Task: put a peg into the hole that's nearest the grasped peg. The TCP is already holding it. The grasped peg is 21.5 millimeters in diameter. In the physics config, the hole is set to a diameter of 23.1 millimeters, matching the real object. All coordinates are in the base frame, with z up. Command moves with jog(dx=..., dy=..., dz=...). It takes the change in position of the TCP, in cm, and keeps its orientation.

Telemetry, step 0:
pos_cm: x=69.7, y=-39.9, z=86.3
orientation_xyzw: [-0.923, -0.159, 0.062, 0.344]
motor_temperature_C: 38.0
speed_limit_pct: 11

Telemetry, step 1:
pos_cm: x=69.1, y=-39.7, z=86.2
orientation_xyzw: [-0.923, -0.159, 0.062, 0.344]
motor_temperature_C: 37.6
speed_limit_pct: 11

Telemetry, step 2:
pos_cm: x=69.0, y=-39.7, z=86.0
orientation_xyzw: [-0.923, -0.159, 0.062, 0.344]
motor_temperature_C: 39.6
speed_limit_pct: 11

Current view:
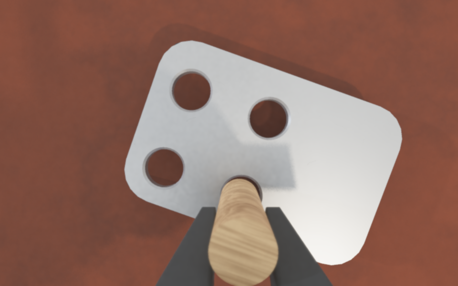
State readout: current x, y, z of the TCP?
x=69.0, y=-39.7, z=86.0
